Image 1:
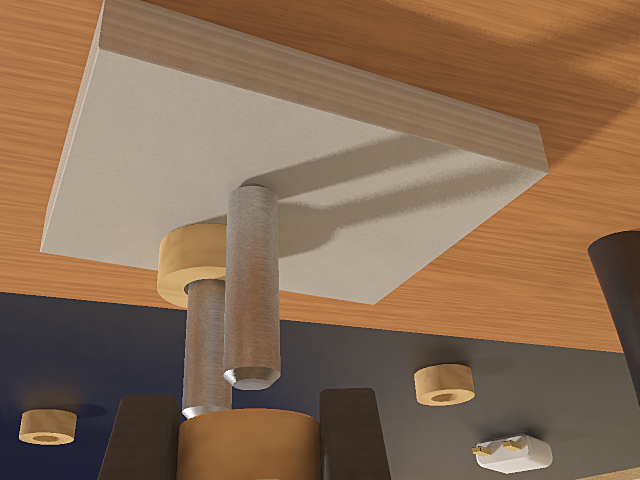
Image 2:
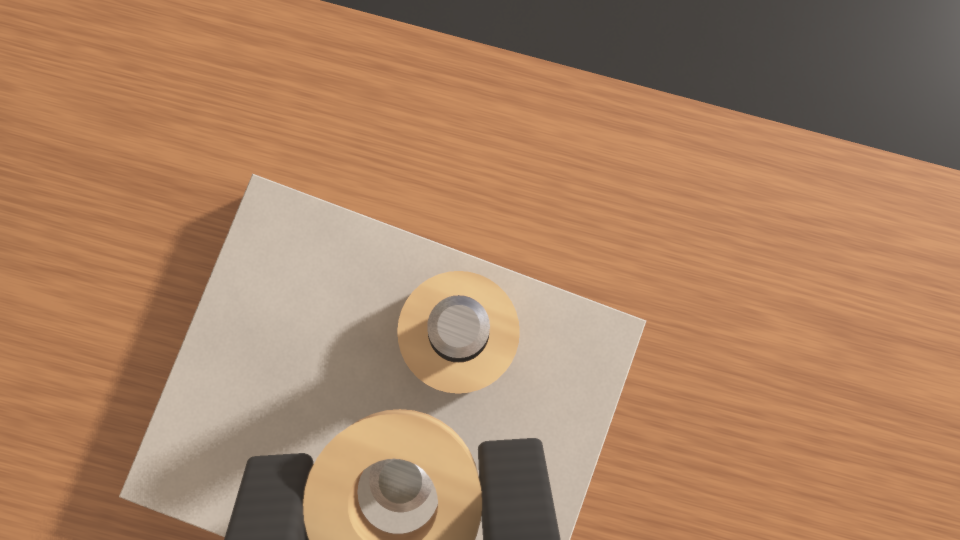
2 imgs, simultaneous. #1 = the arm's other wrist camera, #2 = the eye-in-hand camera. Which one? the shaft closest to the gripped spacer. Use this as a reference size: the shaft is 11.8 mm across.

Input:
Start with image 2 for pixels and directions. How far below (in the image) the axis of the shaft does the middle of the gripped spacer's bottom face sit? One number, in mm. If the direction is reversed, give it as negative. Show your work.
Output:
Leading end at (398, 491), shaft at (400, 481)
Gap along the axis ≈ 8.7 mm
Pushed straight on, it lands at (402, 483)
Its miss has a component of 2.3 px down in the image
Scale that way ≈ 5.63 px/mm
Offset = 2.3 / 5.63 = 0.4 mm
Final answer: +0.4
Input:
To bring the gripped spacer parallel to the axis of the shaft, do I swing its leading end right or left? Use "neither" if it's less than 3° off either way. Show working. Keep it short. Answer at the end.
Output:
Leading end at (398, 491)
10 mm back along its center line: (394, 501)
If it were straight, that would be at (394, 501)
The difference has a component of 0.1 px right
At about 6.32 px/mm, that's 0.1 / 6.32 = 0.0 mm
Its tail end leans asin(0.0 / 10) = 0° that way
Final answer: neither
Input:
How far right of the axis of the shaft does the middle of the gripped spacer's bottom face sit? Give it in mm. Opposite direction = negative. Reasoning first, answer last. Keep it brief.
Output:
Leading end at (398, 491), shaft at (400, 481)
Gap along the axis ≈ 8.7 mm
Pushed straight on, it lands at (402, 483)
Its miss has a component of 1.9 px right
Scale that way ≈ 5.52 px/mm
Offset = 1.9 / 5.52 = 0.3 mm
Final answer: +0.3
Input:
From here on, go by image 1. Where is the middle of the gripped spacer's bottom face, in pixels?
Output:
(250, 426)
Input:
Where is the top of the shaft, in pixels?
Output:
(252, 384)
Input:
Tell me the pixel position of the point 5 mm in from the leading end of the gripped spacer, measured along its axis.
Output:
(250, 452)
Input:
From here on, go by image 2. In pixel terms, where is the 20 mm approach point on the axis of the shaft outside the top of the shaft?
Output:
(391, 500)
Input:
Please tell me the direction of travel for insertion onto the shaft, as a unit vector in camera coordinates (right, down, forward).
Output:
[-0.03, 0.11, 0.99]
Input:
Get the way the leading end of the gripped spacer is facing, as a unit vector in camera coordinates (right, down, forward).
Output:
[-0.03, 0.11, 0.99]
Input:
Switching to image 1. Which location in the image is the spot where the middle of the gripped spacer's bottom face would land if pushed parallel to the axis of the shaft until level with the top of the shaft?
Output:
(250, 384)
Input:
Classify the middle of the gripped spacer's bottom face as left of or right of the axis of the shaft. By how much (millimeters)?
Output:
0.3 mm left
